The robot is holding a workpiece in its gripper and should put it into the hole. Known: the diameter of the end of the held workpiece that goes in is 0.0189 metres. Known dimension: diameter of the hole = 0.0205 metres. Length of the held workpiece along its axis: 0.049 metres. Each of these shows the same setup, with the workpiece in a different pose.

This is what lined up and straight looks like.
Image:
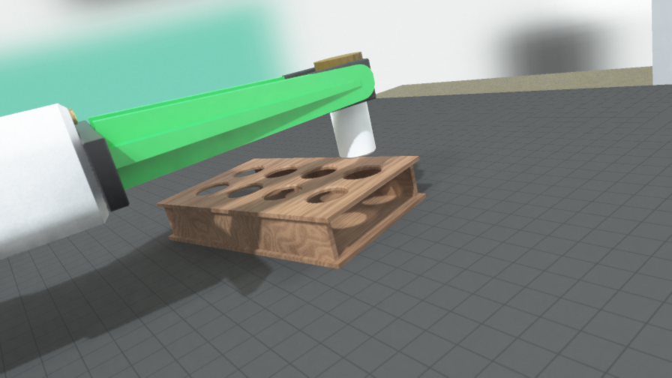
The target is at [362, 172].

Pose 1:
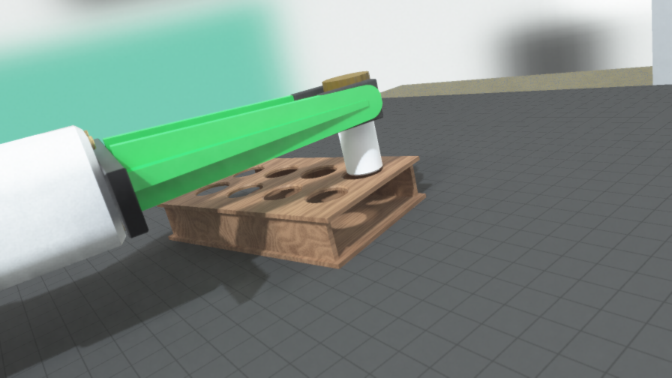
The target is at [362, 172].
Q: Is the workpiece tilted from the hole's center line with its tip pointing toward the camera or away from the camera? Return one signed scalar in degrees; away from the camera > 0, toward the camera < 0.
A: 0.0
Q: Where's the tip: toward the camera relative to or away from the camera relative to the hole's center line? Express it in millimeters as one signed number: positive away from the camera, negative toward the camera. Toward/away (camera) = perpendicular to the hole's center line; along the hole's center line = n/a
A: 2.0
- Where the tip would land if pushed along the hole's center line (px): [365, 170]

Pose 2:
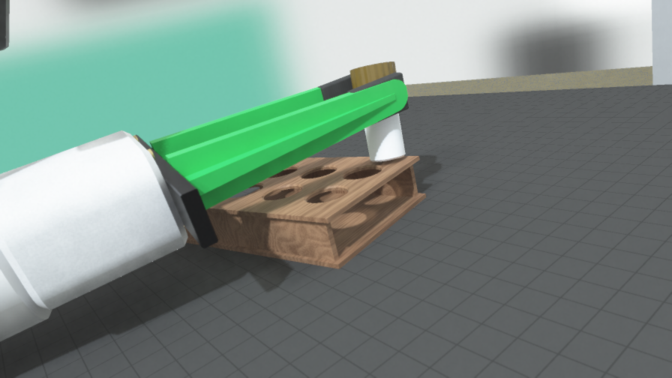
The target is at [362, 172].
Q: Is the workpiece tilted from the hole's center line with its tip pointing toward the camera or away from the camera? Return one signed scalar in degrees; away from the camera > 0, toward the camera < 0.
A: -9.2
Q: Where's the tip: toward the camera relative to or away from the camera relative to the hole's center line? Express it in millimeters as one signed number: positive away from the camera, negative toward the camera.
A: 9.6
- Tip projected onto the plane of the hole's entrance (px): [388, 161]

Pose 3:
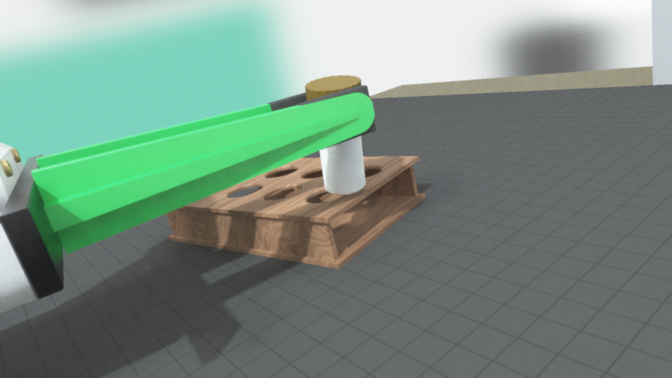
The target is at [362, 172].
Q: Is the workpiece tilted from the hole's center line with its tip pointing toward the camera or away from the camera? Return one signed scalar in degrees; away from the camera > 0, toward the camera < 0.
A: 9.1
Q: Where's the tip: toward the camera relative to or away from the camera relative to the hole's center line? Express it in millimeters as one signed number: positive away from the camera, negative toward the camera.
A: -27.4
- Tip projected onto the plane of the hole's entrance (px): [346, 192]

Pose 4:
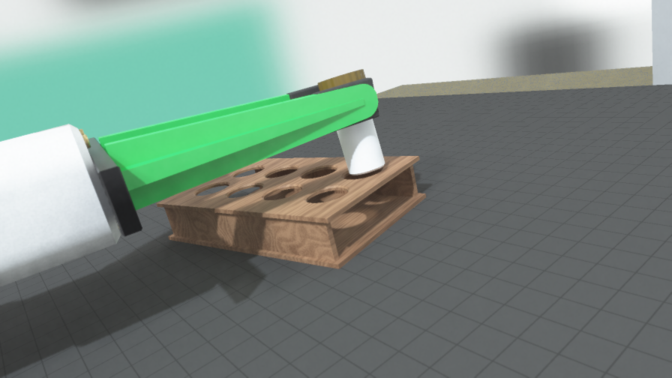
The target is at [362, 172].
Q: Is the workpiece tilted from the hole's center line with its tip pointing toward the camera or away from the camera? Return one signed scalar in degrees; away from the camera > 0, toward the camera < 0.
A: -6.9
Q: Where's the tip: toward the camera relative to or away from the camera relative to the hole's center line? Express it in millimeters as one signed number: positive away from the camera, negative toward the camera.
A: -2.8
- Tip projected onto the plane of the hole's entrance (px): [368, 172]

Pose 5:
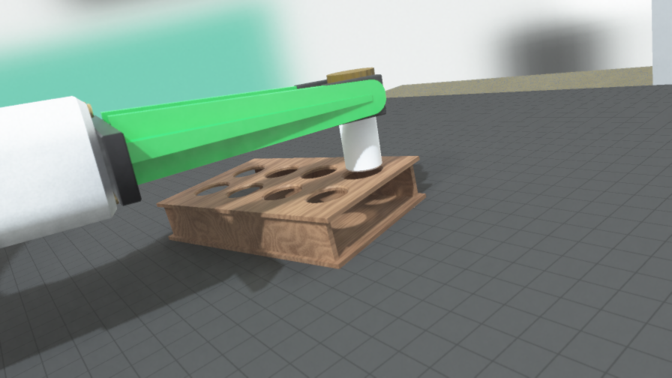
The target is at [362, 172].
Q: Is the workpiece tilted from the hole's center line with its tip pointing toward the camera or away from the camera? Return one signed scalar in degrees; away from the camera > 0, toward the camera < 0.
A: -0.8
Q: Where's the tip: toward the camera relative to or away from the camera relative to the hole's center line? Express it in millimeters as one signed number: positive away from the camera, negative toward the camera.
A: 0.8
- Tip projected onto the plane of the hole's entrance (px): [365, 170]

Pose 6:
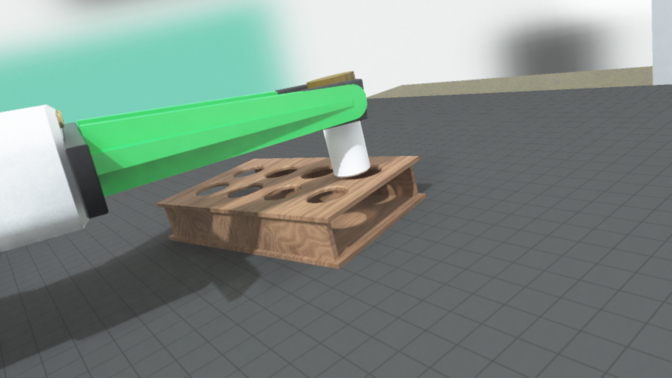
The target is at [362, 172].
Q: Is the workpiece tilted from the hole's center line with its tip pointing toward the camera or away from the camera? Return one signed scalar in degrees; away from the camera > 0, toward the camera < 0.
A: -1.8
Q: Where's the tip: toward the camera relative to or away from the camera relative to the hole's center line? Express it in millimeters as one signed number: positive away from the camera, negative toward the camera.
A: -3.1
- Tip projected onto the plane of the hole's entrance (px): [353, 175]

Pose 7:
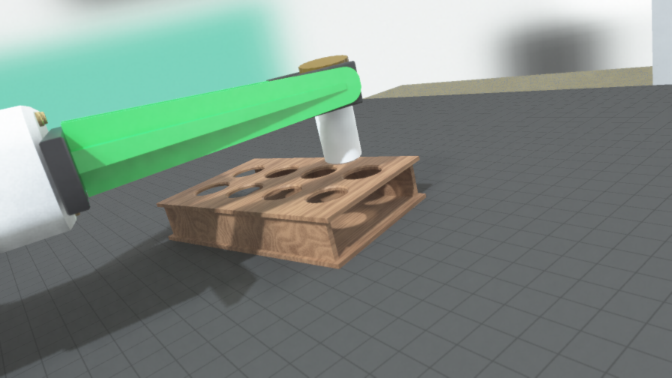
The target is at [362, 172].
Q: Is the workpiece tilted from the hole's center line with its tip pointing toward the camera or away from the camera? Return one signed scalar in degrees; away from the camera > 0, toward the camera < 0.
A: 6.4
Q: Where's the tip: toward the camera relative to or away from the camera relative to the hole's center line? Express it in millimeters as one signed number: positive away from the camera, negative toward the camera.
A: -3.3
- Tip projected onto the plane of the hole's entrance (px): [347, 177]
